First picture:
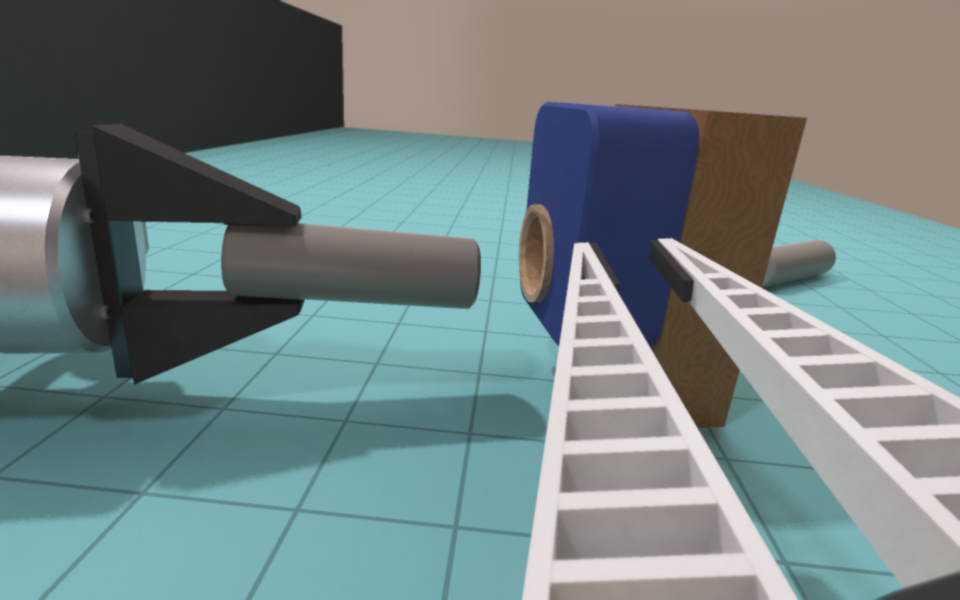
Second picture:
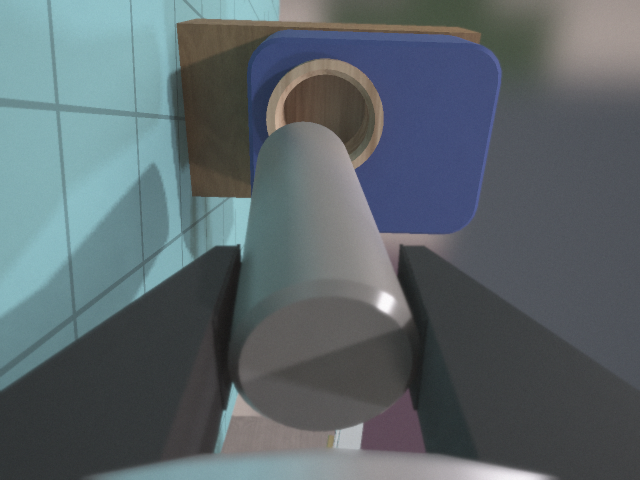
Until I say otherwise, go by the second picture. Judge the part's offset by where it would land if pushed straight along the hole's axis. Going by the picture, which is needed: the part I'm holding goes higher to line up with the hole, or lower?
higher

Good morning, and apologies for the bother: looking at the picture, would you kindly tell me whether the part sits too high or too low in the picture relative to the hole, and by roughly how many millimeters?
Too low, by 7.9 mm

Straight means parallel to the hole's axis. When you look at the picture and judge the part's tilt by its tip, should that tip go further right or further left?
The tip should go further right.

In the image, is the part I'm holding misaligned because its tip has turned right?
No

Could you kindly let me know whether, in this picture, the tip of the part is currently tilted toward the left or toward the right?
The tip is tilted toward the left.

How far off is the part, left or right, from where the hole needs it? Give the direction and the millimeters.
7.0 mm left

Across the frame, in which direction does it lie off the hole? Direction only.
left
